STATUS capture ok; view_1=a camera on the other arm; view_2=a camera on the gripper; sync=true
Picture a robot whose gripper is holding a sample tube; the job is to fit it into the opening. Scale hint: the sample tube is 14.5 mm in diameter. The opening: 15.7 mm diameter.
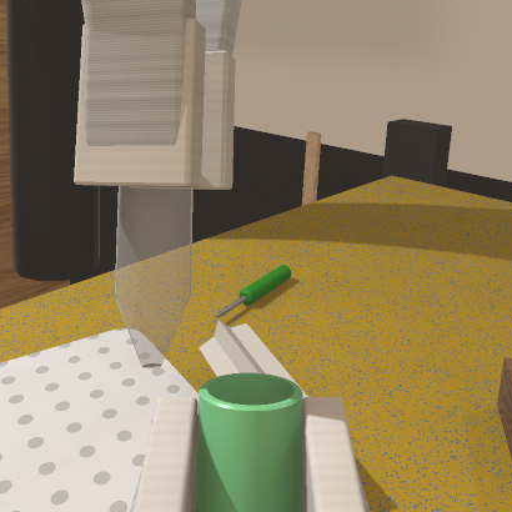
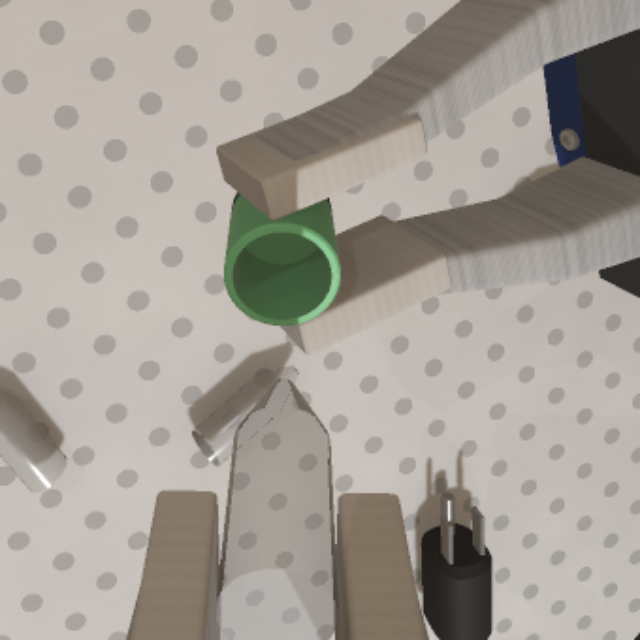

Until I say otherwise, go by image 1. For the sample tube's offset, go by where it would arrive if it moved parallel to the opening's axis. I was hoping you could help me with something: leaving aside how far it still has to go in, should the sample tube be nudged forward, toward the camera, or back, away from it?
forward
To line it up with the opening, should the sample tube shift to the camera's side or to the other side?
the camera's side
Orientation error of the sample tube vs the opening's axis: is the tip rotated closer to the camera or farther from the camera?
closer
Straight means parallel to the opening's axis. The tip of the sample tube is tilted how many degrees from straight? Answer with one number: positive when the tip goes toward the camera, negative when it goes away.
+2°
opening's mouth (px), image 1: x=250, y=388
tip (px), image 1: x=151, y=366
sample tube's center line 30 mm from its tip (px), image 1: x=155, y=205
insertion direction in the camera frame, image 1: [-0.02, 0.99, -0.12]
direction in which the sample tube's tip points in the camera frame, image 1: [0.00, 0.99, -0.15]
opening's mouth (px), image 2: x=282, y=276
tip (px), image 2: x=283, y=387
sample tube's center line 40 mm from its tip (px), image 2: x=276, y=613
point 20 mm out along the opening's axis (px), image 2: x=282, y=352
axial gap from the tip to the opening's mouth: 2.3 mm
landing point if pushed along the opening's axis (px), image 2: x=283, y=378
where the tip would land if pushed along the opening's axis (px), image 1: x=151, y=379
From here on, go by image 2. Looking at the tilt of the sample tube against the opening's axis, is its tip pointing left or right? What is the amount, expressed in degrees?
right, 2°
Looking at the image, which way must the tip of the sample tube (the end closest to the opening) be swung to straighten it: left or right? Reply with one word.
left
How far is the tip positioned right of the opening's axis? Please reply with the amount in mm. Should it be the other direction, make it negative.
0.1
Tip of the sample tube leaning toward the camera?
Yes
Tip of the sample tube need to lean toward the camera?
No
